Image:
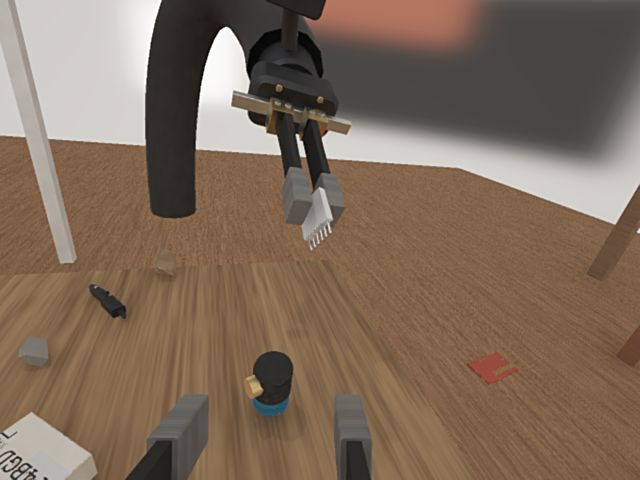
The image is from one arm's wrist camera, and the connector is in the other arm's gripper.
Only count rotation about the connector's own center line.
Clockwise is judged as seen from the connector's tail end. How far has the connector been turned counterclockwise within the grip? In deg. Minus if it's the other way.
17
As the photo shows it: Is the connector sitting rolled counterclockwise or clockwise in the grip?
Clockwise
